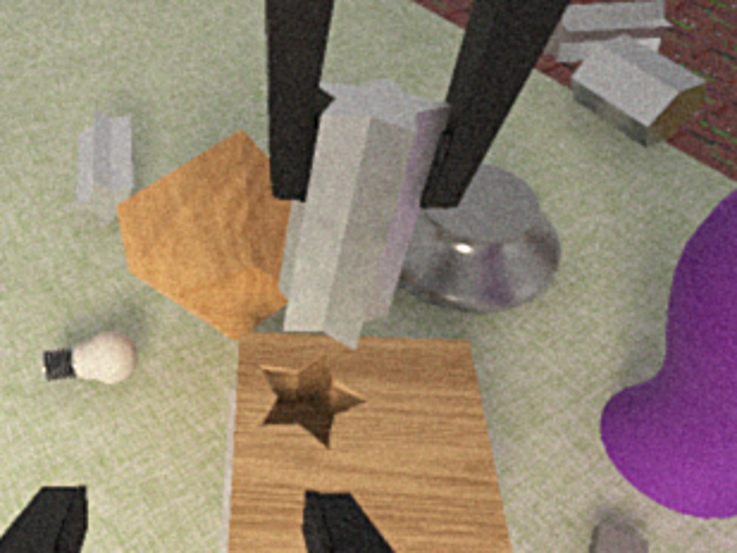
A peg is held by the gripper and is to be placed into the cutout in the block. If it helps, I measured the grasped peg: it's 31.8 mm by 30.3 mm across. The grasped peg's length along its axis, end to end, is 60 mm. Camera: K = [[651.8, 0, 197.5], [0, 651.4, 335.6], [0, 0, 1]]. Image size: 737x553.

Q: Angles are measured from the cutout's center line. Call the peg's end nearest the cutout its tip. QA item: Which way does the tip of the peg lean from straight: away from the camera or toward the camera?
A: The tip leans 13.3° toward the camera.
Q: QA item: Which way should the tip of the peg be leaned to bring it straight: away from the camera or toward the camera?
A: The tip should be leaned 13.3° away from the camera.
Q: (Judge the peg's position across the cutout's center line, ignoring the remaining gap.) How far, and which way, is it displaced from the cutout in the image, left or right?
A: 1.5 mm right
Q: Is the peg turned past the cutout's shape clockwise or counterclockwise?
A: counterclockwise
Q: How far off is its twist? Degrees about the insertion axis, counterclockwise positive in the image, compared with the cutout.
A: +3.2
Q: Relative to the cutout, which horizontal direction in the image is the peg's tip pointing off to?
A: Left
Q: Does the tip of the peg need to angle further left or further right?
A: Further right
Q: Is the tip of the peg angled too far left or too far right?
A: Too far left
